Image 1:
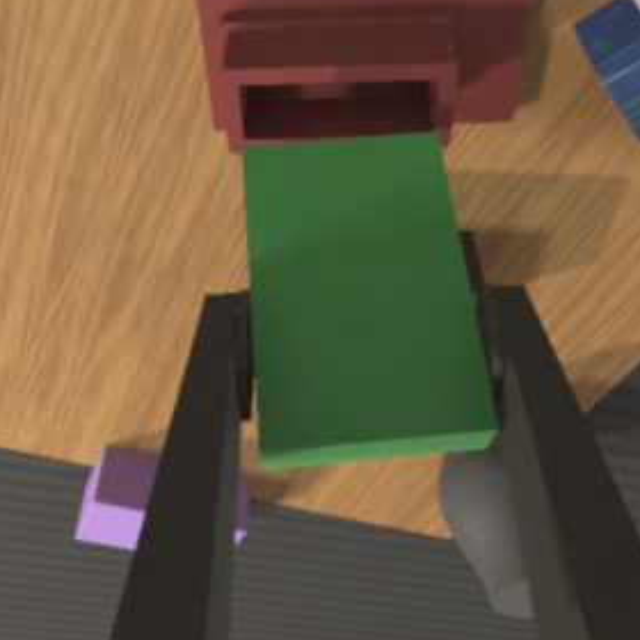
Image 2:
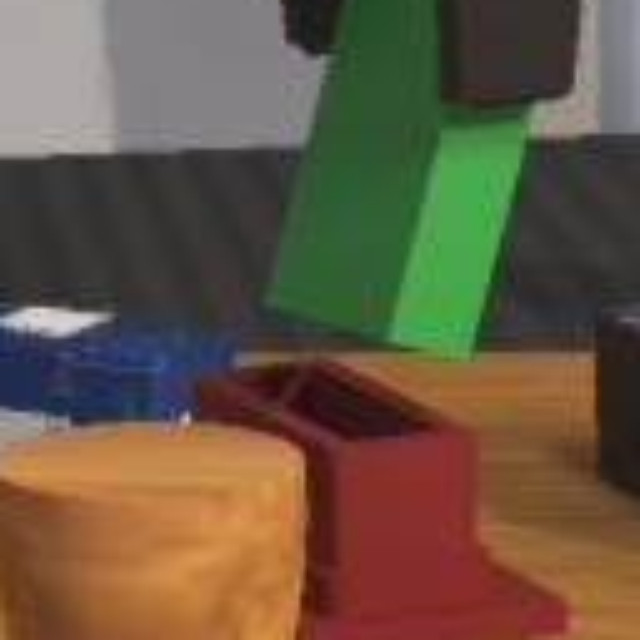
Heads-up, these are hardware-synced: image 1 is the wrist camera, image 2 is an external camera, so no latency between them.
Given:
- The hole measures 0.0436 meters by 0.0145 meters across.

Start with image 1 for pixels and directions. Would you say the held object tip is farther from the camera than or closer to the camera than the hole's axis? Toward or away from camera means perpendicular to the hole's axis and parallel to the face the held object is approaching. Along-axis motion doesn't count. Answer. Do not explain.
farther
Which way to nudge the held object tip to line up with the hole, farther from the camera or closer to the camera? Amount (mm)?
5.3 mm closer
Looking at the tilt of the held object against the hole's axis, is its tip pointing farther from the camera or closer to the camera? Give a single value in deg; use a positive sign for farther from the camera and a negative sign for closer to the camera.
-19
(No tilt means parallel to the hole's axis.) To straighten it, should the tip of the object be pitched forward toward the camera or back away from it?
The tip should be pitched back away from the camera.
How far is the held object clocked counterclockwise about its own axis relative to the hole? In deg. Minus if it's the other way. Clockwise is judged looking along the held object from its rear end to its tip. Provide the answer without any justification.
0
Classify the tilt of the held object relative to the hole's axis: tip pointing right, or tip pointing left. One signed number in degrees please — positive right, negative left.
-3
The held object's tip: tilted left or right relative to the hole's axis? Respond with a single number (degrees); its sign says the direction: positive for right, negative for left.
-3
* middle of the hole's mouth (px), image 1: [338, 110]
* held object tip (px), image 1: [339, 156]
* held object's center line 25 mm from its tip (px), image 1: [352, 257]
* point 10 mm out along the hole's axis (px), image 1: [340, 136]
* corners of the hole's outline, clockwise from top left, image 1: [238, 85], [439, 79], [434, 134], [243, 139]
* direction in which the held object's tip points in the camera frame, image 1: [-0.09, -0.87, 0.49]
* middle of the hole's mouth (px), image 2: [329, 402]
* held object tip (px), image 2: [363, 331]
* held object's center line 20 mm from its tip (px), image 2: [398, 196]
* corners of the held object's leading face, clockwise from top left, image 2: [263, 304], [340, 322], [467, 361], [387, 341]
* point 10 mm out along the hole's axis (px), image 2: [328, 334]
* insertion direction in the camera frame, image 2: [0.04, 0.98, 0.19]
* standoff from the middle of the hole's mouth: 9.8 mm
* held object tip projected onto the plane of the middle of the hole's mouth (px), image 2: [364, 398]
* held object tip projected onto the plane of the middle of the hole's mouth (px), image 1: [338, 130]
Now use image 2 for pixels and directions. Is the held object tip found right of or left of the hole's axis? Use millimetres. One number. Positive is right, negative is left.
4.9
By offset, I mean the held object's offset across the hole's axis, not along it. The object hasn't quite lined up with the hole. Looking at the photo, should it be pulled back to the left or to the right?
It should be pulled back to the left.
